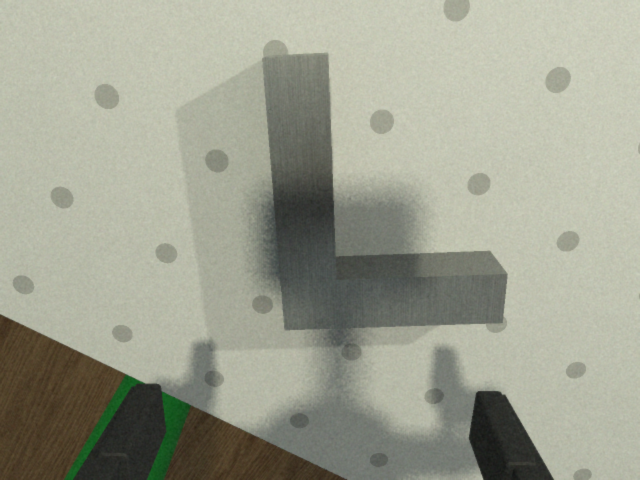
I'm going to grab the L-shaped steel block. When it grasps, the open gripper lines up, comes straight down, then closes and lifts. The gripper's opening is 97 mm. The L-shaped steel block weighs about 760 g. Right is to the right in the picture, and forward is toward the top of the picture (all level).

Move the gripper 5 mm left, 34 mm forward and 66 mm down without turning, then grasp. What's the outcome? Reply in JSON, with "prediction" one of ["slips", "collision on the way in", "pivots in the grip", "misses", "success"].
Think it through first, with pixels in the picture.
Open fingertips: (190, 232) and (426, 237)
Their height above the table: 14 mm
Way in: clear.
The fingers overlap it by 9 mm from their tips.
Width at the pads: 23 mm
Once gripped, the pads press on it head-on.
Weight: about 760 g
Center of mass: (350, 234), 18 mm horizontally from the middle of where it's gripped
The pads can hold that.
Answer: {"prediction": "success"}
